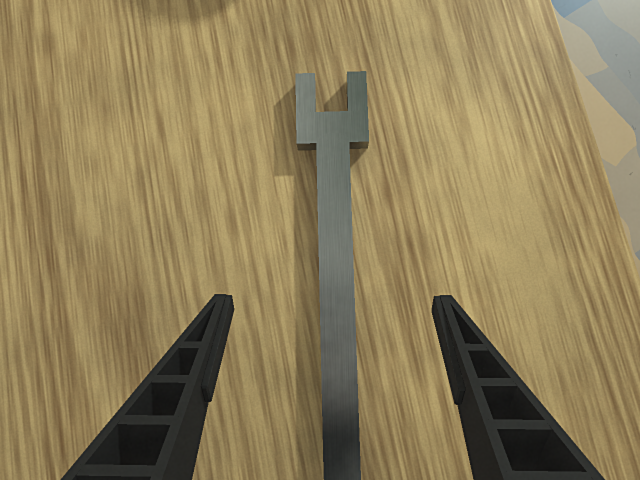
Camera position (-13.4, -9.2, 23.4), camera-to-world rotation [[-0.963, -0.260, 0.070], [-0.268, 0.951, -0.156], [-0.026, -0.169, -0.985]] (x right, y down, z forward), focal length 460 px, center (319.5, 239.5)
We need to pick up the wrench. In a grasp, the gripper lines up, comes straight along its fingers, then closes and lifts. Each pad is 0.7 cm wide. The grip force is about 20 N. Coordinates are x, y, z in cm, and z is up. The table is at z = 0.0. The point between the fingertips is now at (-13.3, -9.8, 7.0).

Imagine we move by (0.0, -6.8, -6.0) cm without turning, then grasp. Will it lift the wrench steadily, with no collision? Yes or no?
Yes

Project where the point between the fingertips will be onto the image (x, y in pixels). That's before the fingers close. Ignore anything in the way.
(367, 175)

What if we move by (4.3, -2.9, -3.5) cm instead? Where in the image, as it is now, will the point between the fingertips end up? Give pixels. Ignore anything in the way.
(257, 216)
